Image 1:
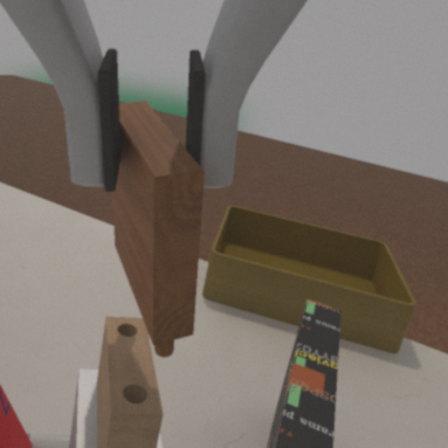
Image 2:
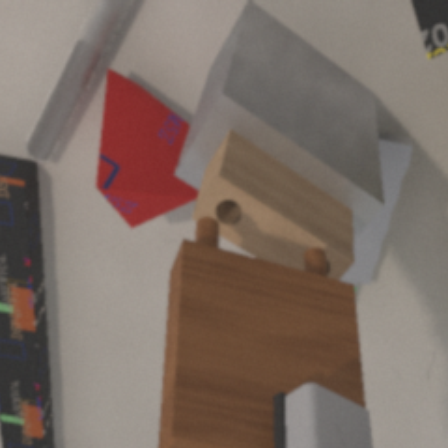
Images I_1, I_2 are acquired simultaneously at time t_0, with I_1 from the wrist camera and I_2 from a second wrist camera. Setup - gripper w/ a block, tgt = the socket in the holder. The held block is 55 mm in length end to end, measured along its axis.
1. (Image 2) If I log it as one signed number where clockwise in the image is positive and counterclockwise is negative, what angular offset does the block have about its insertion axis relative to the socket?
-11.2°
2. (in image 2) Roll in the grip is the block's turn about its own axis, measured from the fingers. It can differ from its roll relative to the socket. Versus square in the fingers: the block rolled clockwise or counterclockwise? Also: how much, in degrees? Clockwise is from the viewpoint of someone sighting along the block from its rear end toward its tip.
Counterclockwise, 19.2°
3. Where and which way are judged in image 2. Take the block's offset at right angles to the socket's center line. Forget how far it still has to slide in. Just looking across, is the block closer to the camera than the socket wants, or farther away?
closer
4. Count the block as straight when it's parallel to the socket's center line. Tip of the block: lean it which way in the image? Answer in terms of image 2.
Right
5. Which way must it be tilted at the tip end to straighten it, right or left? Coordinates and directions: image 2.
right
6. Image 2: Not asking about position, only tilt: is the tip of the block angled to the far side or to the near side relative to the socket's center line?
Near side
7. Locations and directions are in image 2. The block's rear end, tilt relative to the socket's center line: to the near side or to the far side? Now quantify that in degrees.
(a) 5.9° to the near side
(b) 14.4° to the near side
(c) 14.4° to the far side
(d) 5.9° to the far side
c
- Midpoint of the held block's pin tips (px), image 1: (149, 315)
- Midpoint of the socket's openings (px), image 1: (130, 358)
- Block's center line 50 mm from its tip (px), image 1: (149, 153)
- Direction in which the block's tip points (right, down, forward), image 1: [-0.01, 0.87, 0.50]
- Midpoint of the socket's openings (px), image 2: (274, 240)
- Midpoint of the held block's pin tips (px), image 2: (262, 238)
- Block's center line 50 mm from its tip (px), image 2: (265, 445)
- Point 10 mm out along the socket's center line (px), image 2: (271, 264)
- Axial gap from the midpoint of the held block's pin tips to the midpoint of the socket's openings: 10.2 mm
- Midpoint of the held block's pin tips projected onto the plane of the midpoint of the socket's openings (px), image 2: (265, 214)
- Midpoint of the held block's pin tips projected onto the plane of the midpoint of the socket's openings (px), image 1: (144, 346)
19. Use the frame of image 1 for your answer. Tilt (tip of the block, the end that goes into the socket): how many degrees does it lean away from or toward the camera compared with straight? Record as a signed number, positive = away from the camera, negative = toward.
13.8°
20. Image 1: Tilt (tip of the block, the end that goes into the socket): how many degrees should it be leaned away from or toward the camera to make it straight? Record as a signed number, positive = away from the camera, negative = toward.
-13.8°
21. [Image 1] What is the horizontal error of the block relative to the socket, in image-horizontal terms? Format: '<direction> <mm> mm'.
right 3.0 mm
